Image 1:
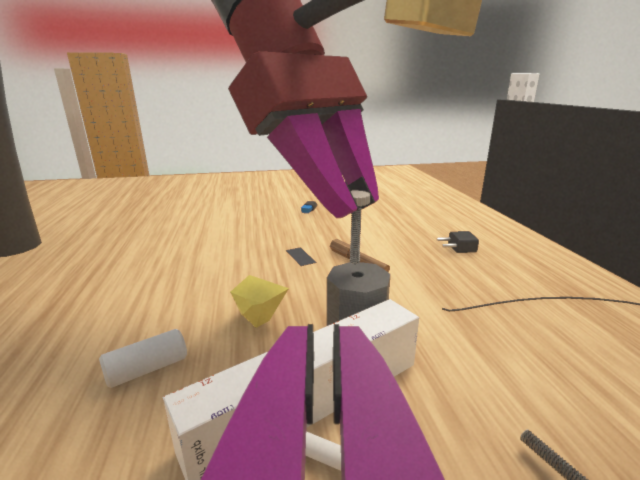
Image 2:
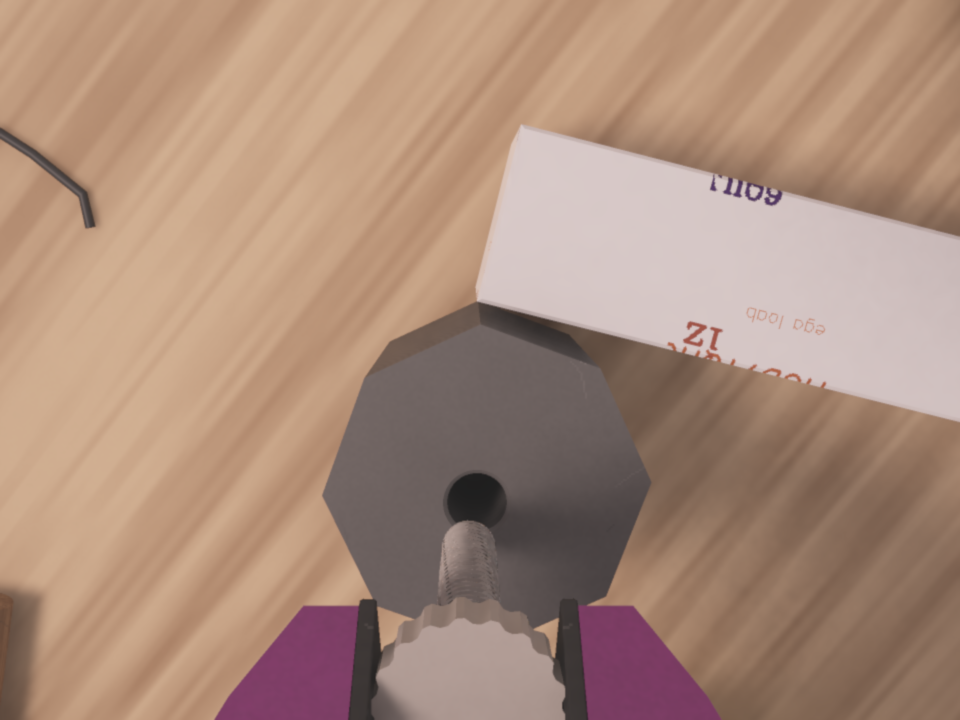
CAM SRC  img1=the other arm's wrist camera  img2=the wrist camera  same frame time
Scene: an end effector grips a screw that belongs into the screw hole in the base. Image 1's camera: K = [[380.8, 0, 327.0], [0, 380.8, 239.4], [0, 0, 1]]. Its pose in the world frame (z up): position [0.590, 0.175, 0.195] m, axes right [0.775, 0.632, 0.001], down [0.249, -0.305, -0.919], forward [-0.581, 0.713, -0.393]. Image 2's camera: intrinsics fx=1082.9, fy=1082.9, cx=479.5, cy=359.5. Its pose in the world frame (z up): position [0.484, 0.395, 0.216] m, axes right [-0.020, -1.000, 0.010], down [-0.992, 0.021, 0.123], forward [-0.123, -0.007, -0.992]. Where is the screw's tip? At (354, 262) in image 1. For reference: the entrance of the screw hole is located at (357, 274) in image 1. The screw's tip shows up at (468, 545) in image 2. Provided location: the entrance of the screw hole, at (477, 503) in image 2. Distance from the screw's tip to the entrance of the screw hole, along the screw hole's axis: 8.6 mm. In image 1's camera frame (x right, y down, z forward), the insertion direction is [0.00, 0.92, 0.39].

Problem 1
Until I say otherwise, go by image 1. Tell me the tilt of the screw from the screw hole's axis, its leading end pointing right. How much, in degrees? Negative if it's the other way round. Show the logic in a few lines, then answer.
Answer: Leading end at (354, 262)
50 mm back along its center line: (356, 201)
If it were straight, that would be at (356, 201)
The difference has a component of 0.0 px right
At about 1.37 px/mm, that's 0.0 / 1.37 = 0.0 mm
Its tail end leans asin(0.0 / 50) = 0° that way
=> 0
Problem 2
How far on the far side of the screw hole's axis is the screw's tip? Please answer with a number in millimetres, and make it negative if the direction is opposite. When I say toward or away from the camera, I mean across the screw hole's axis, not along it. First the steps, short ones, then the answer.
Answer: Image 1: leading end at (354, 262), screw hole at (357, 274)
Image 2: leading end at (468, 545), screw hole at (477, 503)
Let g be the gap along the axis, d the offset away from image 1's camera, and s the offset to the right in image 1
s ≈ -2.6 mm
In image 1 it looks 9.2 mm out along the axis: 0.88 g + 0.47 d = 9.2
In image 2 it looks -1.4 mm across the axis (right is positive): -0.83 d - 0.56 s = -1.4
Solving: g = 8.6 mm, d = 3.4 mm
=> 3.4
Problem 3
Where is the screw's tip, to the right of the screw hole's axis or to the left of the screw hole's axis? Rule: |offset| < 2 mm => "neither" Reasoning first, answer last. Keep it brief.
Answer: Leading end at (354, 262), screw hole at (357, 274)
Gap along the axis ≈ 8.6 mm
Pushed straight in, it lands at (354, 272)
Its miss has a component of 3.4 px left
Scale that way ≈ 1.27 px/mm
Offset = 3.4 / 1.27 = 2.7 mm
=> left
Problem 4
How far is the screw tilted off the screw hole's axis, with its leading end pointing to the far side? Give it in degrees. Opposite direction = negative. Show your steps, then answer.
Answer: If it were straight, the screw would be seen about 64° from end-on
It's seen about 64° from end-on
Its tail end leans 64 - 64 = 0°
=> 0
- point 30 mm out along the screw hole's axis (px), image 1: (358, 239)
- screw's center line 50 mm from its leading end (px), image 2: (468, 690)
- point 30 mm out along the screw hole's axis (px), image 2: (478, 563)
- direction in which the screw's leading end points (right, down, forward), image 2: [-0.01, -0.12, 0.99]
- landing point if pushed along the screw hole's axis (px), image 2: (468, 529)
